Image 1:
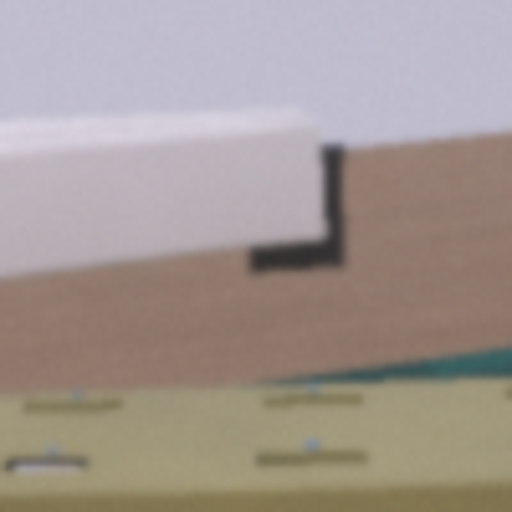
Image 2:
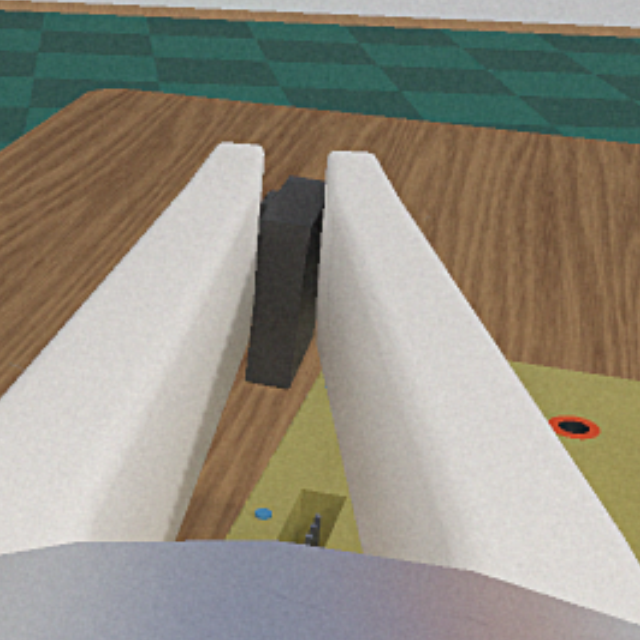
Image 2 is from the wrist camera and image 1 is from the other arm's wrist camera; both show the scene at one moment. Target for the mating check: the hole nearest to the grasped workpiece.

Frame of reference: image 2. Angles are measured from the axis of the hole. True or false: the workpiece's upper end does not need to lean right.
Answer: true

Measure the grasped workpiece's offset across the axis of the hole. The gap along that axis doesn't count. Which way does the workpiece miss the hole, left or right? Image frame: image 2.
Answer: left

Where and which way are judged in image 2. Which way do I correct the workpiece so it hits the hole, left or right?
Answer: right

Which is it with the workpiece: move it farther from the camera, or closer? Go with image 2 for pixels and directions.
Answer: Move it farther from the camera, 1.0 mm.

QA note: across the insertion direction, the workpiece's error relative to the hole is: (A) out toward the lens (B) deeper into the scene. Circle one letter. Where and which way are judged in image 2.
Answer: A

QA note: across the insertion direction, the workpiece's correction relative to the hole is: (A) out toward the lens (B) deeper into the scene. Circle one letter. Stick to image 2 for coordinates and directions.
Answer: B

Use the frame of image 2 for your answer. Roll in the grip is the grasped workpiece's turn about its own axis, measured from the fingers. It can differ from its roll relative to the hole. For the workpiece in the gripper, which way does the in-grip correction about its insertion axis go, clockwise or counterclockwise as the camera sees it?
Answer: counterclockwise

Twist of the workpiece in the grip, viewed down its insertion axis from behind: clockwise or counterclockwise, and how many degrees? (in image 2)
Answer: Clockwise 9°
